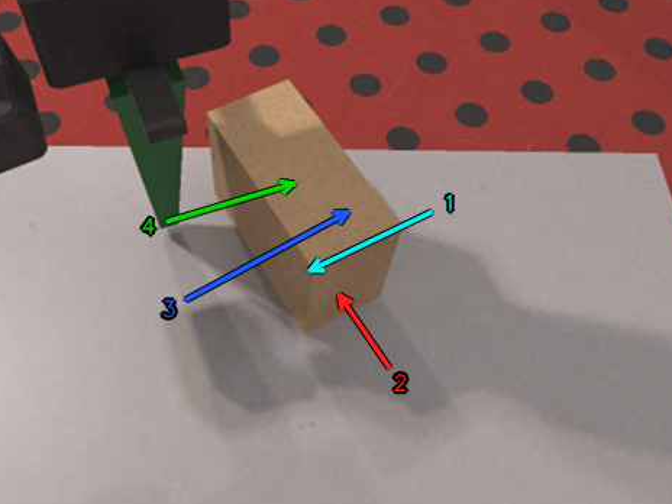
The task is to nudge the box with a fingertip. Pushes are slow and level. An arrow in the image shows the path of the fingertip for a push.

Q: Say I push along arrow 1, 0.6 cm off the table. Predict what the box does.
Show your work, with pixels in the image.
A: The push goes from (430, 212) to (310, 270).
In the image, it goes mostly left.
The center of mass is at (296, 207). Projected to the push's height, it's at (294, 235).
The push's line passes below the center of mass.
Pushing left, below the center of mass, turns it clockwise.
Answer: It slides, and turns clockwise by about 30° (seen from above).
